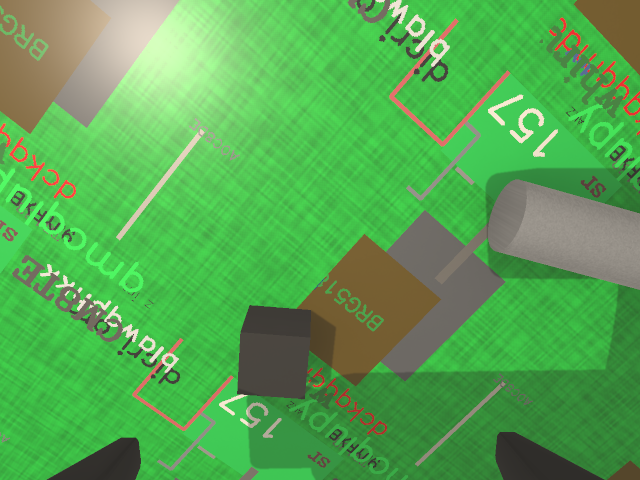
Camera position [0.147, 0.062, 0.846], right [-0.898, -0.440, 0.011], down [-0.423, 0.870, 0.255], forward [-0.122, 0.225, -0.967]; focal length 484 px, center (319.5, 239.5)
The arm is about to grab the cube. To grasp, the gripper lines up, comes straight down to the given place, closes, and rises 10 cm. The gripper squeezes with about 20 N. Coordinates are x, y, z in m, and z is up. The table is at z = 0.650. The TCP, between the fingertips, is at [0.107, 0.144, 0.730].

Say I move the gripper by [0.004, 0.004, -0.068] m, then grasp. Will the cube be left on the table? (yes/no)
no

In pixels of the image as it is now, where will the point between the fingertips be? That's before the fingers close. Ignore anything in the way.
[304, 343]

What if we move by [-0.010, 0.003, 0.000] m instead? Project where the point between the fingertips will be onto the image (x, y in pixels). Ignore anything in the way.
[346, 469]
